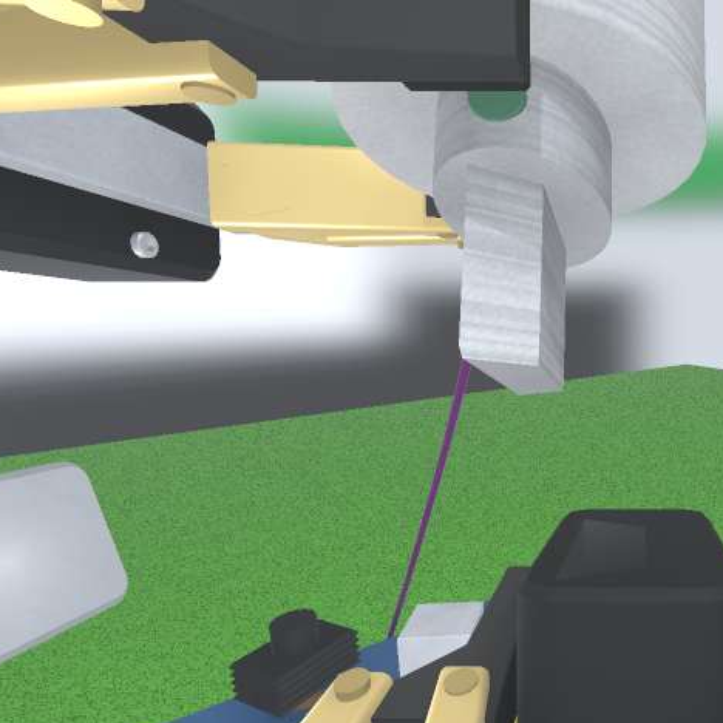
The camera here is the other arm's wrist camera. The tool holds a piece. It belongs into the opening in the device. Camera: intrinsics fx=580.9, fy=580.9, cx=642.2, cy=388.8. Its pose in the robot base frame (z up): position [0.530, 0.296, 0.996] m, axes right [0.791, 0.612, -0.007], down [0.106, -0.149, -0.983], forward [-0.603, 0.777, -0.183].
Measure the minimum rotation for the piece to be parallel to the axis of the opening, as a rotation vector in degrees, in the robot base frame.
[6, 5, 0]

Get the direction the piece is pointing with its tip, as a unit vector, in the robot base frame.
[0.19, -0.26, -0.95]

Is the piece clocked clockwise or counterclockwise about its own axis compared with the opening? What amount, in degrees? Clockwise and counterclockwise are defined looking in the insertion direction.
0°

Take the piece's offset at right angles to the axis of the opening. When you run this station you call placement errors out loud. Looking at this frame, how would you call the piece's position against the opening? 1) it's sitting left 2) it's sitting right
1

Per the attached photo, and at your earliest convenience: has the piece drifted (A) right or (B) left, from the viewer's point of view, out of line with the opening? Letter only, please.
B

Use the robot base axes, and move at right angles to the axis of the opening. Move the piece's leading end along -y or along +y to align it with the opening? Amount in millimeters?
+y, 19.1 mm

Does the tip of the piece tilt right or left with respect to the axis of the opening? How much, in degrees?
Left, 1°

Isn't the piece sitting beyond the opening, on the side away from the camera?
No

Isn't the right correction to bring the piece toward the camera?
No

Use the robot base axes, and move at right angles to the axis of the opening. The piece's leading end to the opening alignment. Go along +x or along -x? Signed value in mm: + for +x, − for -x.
0.5

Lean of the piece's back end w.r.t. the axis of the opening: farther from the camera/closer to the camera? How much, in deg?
Farther, 7°

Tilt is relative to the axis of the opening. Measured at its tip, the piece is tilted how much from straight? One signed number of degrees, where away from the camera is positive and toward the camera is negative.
-7°

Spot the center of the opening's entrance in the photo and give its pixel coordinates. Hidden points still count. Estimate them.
[609, 543]

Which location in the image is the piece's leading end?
[523, 380]

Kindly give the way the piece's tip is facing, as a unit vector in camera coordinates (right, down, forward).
[0.00, 0.99, -0.15]

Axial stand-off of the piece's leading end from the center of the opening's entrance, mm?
28.4 mm

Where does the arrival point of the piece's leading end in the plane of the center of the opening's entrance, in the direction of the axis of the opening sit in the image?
[522, 568]

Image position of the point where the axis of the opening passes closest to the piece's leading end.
[609, 382]

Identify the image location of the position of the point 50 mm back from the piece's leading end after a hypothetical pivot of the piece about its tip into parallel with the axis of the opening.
[524, 53]
